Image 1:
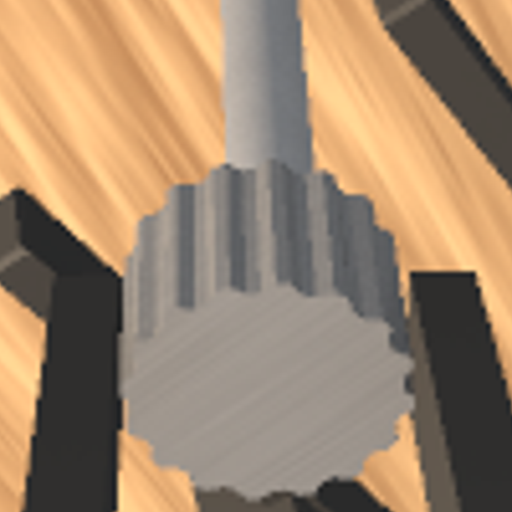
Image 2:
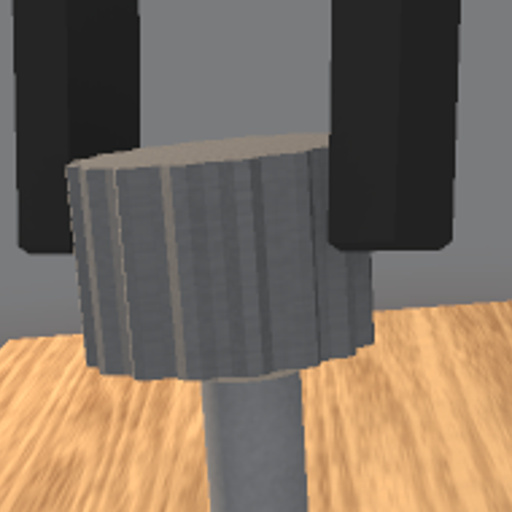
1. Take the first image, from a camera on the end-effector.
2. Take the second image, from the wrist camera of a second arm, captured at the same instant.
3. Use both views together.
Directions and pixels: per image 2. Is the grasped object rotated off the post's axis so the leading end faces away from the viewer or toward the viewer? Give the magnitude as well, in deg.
0°
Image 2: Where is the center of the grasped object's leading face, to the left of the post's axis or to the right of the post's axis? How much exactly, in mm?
2 mm left
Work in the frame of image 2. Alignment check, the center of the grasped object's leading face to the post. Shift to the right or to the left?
Right
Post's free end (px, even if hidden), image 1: [275, 248]
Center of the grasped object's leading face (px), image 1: [260, 269]
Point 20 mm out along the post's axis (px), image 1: [284, 396]
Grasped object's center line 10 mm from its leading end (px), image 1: [264, 341]
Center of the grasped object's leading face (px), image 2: [229, 349]
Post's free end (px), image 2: [250, 371]
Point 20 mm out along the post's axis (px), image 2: [234, 137]
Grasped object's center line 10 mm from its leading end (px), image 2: [220, 234]
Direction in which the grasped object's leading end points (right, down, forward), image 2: [0.10, 0.93, 0.34]
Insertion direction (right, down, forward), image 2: [0.10, 0.93, 0.34]
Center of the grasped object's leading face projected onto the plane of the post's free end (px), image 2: [231, 372]
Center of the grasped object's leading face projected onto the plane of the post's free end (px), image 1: [260, 255]
